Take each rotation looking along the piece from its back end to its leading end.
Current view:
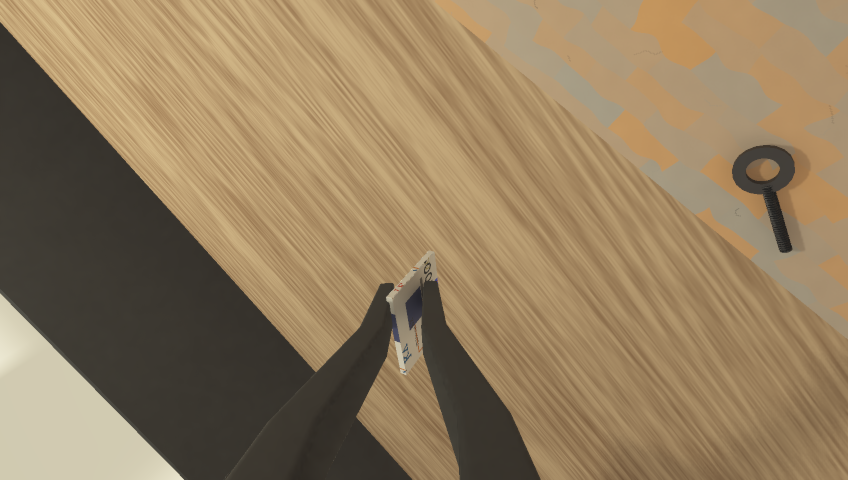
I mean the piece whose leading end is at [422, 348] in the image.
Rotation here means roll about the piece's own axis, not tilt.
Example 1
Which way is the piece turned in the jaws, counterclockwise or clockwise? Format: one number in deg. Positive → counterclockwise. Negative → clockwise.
-30
